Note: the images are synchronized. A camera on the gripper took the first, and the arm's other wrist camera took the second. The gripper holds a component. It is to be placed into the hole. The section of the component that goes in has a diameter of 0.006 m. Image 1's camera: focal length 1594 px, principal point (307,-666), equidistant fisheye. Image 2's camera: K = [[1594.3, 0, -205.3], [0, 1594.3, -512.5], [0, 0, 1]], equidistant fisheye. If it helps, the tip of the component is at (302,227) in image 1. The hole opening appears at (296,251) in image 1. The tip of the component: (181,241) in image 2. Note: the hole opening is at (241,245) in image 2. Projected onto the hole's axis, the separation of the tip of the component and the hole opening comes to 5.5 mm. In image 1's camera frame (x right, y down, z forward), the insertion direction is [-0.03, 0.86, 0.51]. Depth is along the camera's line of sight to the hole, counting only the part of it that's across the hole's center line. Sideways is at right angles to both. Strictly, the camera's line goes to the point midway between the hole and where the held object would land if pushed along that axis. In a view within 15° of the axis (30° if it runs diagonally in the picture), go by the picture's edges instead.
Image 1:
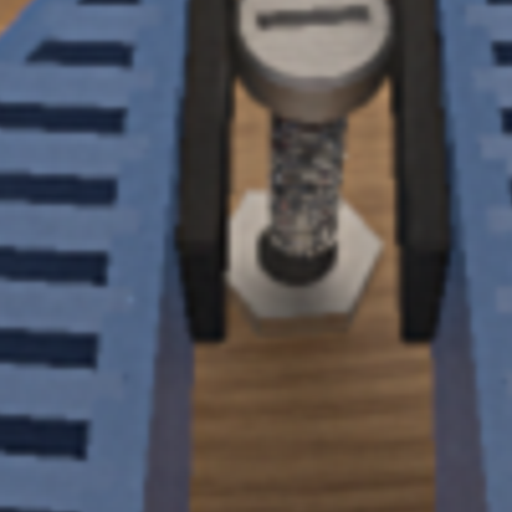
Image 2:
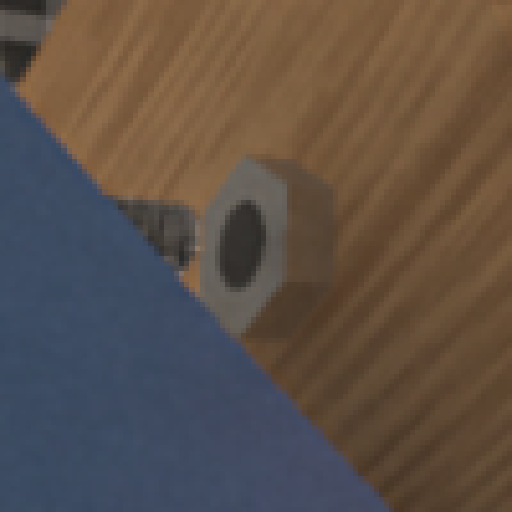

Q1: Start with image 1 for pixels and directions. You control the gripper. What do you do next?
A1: It's lined up and straight, so slide it straight in.
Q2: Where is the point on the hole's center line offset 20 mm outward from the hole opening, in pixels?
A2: (302,138)
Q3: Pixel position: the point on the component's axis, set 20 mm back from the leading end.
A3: (308,106)
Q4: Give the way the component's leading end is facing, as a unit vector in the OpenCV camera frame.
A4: [-0.03, 0.86, 0.51]
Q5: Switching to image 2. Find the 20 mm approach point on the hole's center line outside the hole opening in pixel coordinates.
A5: (2,217)
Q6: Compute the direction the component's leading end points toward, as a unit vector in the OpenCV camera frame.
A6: [0.96, 0.26, 0.14]
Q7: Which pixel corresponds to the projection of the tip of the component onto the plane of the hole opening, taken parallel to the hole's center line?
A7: (244,247)
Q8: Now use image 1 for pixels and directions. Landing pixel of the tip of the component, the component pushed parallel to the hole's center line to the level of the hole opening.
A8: (301,255)
